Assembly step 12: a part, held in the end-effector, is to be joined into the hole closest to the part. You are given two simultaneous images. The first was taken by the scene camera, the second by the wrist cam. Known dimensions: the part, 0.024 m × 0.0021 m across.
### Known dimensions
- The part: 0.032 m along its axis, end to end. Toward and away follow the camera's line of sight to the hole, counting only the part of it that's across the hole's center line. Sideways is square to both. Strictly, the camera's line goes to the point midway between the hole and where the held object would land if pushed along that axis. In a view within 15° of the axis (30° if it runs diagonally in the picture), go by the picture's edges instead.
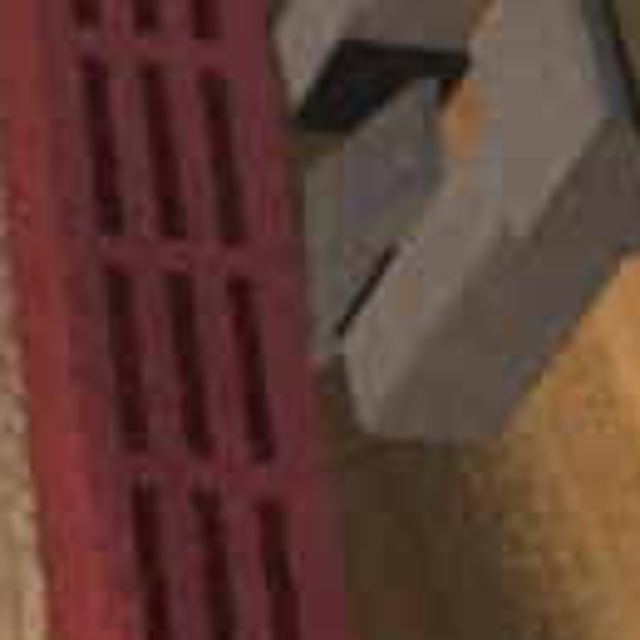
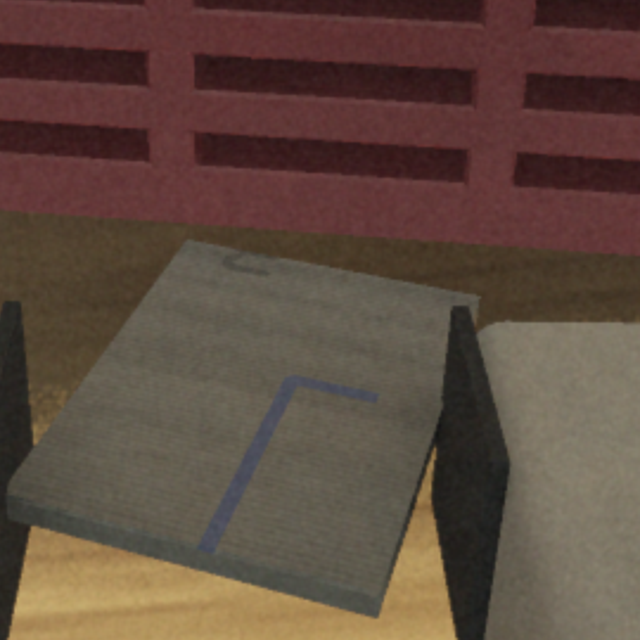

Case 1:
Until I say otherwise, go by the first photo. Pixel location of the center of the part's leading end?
(315, 272)

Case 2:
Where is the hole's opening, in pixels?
(252, 367)

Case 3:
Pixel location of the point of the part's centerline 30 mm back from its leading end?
(427, 187)

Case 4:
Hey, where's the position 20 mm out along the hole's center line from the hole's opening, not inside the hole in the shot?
(317, 285)

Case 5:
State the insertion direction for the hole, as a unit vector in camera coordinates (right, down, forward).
[-0.31, 0.47, 0.83]

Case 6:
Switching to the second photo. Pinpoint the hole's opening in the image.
(328, 159)

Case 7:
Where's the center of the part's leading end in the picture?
(328, 276)

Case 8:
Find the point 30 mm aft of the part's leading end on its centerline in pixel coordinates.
(193, 532)

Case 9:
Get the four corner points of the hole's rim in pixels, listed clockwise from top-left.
(194, 134), (467, 151), (464, 184), (194, 166)

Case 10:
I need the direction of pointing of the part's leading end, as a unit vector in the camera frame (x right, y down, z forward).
[0.33, -0.47, 0.82]

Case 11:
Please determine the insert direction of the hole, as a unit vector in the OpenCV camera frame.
[0.13, -0.50, 0.86]

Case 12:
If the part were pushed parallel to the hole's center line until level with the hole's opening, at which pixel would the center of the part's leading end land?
(343, 158)

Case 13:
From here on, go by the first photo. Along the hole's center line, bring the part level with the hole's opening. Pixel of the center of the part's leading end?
(249, 357)

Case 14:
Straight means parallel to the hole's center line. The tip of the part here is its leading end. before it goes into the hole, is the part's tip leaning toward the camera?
no

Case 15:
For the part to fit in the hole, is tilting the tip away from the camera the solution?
No

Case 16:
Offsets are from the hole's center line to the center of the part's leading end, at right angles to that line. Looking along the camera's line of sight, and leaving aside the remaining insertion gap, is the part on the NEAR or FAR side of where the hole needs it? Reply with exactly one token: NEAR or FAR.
FAR

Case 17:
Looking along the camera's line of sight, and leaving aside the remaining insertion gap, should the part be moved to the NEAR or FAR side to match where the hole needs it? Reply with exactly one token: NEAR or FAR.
NEAR

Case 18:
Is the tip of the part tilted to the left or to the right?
The tip is tilted to the left.

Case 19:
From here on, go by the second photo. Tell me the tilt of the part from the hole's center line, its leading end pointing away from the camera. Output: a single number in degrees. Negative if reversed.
-1.1
